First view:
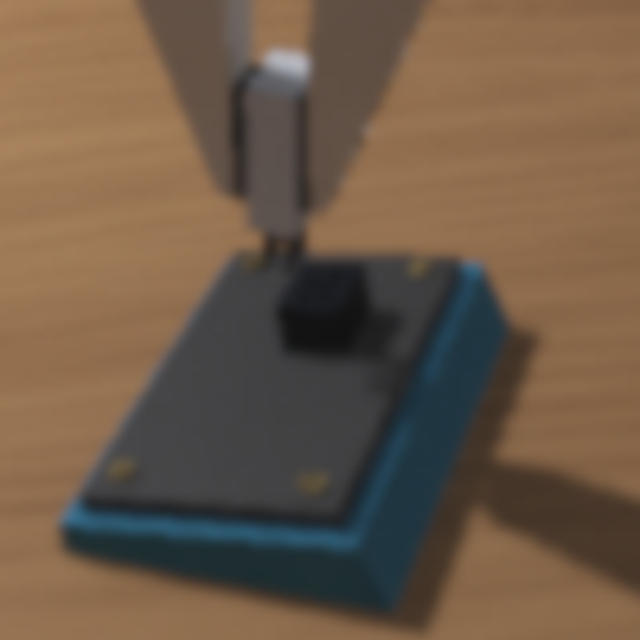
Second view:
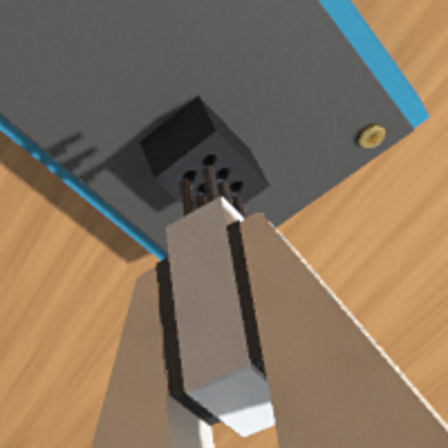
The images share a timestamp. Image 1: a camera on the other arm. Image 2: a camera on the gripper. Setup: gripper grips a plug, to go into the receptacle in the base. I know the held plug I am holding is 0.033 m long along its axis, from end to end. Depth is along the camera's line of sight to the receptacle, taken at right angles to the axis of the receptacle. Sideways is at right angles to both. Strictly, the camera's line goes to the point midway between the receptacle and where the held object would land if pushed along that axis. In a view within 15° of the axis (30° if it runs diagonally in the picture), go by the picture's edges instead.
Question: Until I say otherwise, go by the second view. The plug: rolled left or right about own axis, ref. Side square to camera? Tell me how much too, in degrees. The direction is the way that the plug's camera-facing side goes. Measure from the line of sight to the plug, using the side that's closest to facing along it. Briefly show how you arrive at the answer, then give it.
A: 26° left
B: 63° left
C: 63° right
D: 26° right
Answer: Across its leading end, its midline runs from (196, 200) to (226, 183)
Square to the camera, that would run from (194, 195) to (228, 188)
So it's rolled about 26° left
So: A
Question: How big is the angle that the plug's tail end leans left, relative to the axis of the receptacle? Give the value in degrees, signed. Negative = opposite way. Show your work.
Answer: Leading end at (211, 191)
30 mm back along its center line: (243, 382)
If it were straight, that would be at (294, 365)
The difference has a component of 53.4 px left
At about 9.42 px/mm, that's 53.4 / 9.42 = 5.7 mm
Its tail end leans asin(5.7 / 30) = 11° that way, so its leading end points right
So: 11
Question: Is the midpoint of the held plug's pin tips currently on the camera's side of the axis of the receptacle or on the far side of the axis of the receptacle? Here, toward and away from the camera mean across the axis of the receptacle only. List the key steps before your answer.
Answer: The second view: leading end at (211, 191), receptacle at (213, 182)
The first view: leading end at (285, 256), receptacle at (320, 284)
Let g be the gap along the axis, d the offset away from the second view's camera, and s the offset to the right in the second view
s ≈ -0.8 mm
In the second view it looks 1.0 mm out along the axis: 0.68 g + 0.73 d = 1.0
In the first view it looks -4.5 mm across the axis (right is positive): 0.62 d - 0.78 s = -4.5
Solving: g = 10.3 mm, d = -8.3 mm
So: Camera's side
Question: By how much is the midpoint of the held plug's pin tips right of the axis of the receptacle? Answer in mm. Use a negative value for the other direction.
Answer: -0.8
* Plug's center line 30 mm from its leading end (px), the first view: (284, 89)
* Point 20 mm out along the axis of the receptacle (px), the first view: (300, 175)
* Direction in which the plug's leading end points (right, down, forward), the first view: [-0.08, 0.66, 0.75]
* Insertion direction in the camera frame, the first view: [0.09, 0.73, 0.68]
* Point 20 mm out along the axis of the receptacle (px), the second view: (259, 278)
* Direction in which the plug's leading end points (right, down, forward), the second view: [0.00, -0.76, 0.65]
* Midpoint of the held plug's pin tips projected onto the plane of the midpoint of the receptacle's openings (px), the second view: (189, 145)
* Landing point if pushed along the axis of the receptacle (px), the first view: (296, 311)
